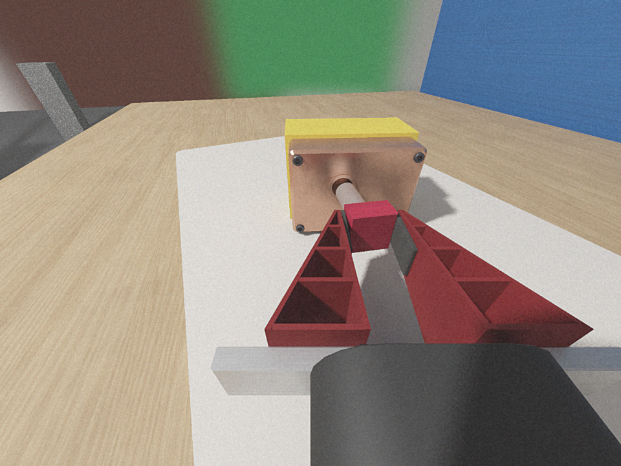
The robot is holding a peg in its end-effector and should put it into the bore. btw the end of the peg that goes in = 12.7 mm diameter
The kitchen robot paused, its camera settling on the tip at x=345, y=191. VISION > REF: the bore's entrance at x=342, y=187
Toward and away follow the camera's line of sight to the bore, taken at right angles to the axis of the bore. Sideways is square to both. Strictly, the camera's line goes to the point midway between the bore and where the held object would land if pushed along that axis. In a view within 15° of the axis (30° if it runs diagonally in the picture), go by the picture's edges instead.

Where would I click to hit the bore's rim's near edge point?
x=339, y=178

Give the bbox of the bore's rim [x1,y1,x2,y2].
[331, 177, 352, 196]

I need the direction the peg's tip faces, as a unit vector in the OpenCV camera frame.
[-0.18, -0.61, 0.77]

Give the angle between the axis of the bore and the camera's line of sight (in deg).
29.9°

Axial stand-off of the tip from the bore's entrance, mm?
3 mm

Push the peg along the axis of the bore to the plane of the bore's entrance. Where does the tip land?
x=344, y=189

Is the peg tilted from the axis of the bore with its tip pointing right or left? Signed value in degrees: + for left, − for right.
6.2

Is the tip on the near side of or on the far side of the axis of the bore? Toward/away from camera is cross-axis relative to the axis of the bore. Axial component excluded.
Far side
